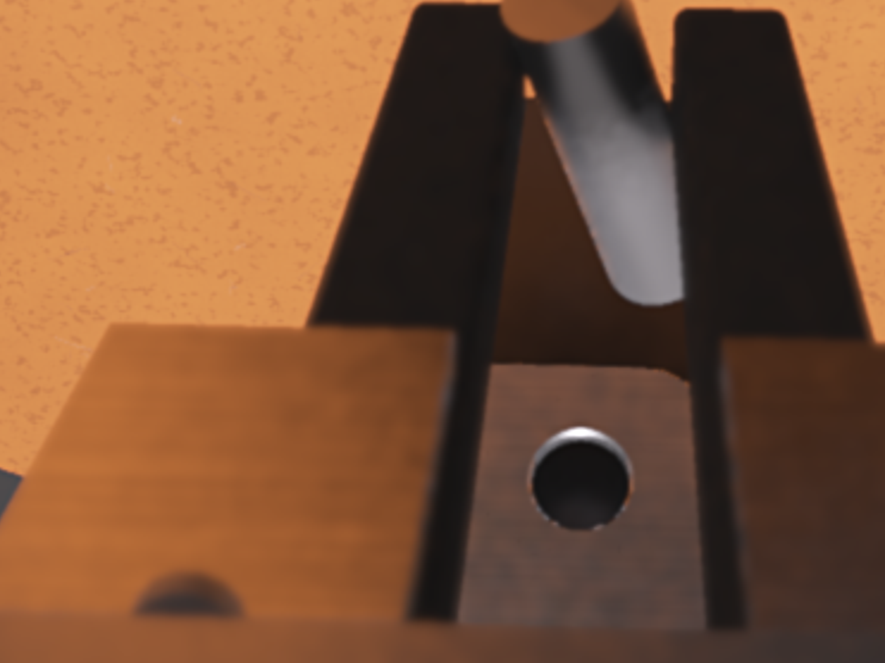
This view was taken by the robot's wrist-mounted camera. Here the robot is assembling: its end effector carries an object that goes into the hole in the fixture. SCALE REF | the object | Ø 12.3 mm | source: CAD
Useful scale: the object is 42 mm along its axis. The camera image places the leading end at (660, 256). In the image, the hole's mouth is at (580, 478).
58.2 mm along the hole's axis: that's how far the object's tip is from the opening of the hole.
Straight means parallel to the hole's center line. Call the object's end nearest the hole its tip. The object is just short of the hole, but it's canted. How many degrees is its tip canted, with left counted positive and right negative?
-15°

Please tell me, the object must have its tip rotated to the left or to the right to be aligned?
To the left.

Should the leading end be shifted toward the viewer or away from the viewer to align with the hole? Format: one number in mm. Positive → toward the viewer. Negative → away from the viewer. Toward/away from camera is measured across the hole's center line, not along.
-6

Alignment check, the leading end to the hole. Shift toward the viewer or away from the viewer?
away

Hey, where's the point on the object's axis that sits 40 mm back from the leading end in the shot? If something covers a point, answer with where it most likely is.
(568, 8)

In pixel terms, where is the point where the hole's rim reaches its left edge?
(531, 476)

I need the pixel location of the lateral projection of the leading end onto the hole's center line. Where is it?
(582, 210)

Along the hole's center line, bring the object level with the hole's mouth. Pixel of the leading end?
(645, 523)
